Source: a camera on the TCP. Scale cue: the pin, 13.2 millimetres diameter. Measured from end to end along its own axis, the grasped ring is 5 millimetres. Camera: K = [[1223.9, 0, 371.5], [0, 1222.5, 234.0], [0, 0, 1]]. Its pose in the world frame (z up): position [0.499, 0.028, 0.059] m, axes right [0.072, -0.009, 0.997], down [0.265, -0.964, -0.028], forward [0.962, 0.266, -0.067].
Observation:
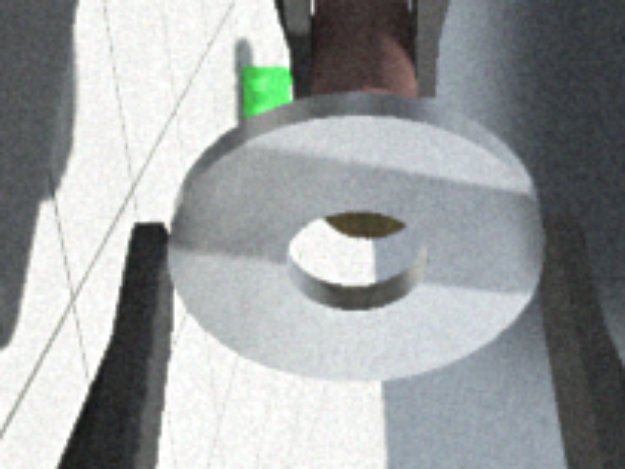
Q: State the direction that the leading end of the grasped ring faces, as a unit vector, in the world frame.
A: [0.50, 0.86, -0.06]
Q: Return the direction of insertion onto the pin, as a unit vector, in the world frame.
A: [0.50, 0.86, -0.06]
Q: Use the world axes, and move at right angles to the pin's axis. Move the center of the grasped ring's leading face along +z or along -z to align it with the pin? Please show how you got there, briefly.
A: Move right ≈ 1.7 mm, along [0.07, 0.02, 1.00]
Move farther from the camera ≈ -0.1 mm, along [0.86, -0.50, -0.05]
z: 1.7 × 1.0 + -0.1 × -0.05 = 1.7 mm
Answer: +z
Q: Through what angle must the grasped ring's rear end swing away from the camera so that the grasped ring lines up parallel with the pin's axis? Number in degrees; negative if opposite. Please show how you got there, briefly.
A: Leading end at x=356, y=237
10 mm back along its center line: x=357, y=293
If it were straight, that would be at x=357, y=293
The difference has a component of 0.0 px farther from the camera
At about 5.53 px/mm, that's 0.0 / 5.53 = 0.0 mm
Its rear end leans asin(0.0 / 10) = 0° that way
Answer: 0
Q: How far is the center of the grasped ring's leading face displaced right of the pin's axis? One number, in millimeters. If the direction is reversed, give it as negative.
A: -1.7
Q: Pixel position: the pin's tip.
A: x=368, y=204
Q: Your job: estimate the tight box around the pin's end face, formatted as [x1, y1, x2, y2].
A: [319, 167, 417, 239]
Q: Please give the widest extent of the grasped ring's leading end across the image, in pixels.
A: 370
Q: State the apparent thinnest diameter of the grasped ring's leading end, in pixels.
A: 264
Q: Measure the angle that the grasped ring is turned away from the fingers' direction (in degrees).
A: 0
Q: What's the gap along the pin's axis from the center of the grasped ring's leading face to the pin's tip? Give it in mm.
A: 6.1 mm
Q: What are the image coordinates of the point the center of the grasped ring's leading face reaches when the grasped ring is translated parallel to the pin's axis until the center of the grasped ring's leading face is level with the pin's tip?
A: x=355, y=205
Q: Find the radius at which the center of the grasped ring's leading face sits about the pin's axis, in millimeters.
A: 1.7
